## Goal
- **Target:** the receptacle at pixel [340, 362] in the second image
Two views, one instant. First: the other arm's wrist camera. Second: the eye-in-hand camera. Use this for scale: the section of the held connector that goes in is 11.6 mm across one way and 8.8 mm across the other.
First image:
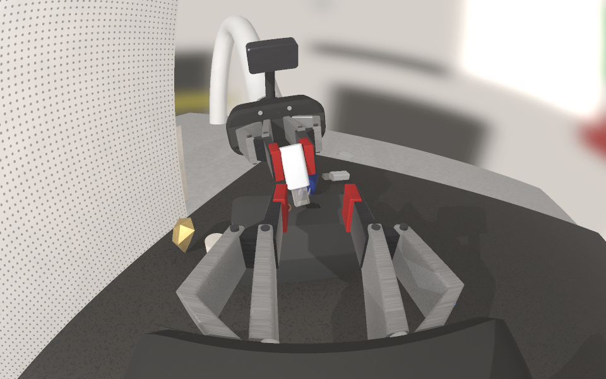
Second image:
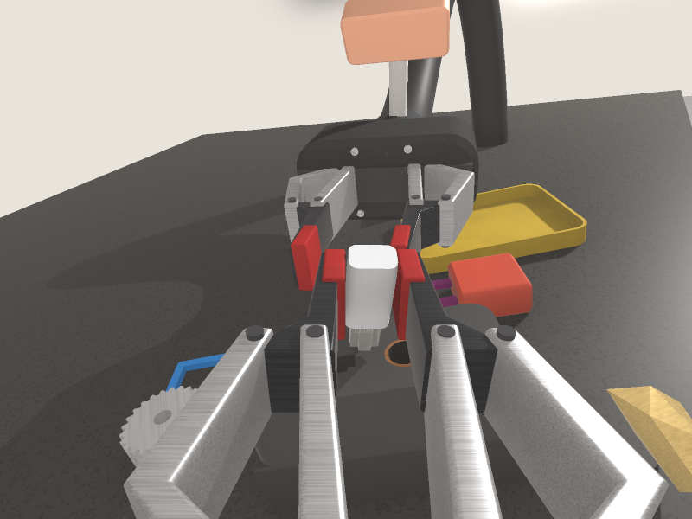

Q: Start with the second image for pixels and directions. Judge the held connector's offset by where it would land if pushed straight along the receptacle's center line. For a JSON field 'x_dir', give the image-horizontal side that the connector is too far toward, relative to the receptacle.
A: right
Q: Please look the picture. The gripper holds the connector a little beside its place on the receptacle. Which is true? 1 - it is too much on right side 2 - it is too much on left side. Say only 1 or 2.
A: 1
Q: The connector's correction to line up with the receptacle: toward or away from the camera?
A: Toward
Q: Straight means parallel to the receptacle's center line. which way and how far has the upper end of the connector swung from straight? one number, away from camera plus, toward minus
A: -17°
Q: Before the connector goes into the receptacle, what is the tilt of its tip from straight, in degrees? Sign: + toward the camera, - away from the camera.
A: -17°
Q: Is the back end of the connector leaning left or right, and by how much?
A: Right, 11°
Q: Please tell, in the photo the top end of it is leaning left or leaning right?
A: right
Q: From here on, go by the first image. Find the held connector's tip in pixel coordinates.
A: (302, 204)
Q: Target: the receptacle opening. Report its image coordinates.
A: (312, 206)
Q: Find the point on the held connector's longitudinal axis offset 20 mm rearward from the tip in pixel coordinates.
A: (297, 180)
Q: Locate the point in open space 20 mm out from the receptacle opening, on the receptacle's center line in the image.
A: (315, 184)
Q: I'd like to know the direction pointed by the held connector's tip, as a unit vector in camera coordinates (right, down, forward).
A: [0.19, 0.94, 0.27]
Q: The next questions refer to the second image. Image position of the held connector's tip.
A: (363, 340)
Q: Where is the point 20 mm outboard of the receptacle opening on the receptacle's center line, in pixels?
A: (329, 323)
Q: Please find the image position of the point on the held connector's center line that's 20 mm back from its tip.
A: (367, 308)
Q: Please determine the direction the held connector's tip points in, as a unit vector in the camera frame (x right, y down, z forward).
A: [-0.04, 0.73, 0.69]
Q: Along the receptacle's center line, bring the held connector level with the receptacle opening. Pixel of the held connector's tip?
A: (365, 349)
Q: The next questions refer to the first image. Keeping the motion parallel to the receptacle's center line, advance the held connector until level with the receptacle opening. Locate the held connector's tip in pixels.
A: (301, 209)
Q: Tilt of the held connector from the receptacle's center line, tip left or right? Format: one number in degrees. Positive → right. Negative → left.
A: +17
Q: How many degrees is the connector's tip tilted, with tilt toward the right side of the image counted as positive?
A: 17°
